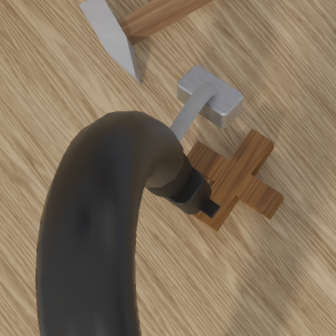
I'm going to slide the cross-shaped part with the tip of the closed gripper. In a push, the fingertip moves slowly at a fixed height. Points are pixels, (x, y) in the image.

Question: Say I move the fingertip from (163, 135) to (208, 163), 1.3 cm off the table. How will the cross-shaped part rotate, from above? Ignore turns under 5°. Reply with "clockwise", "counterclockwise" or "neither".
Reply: neither
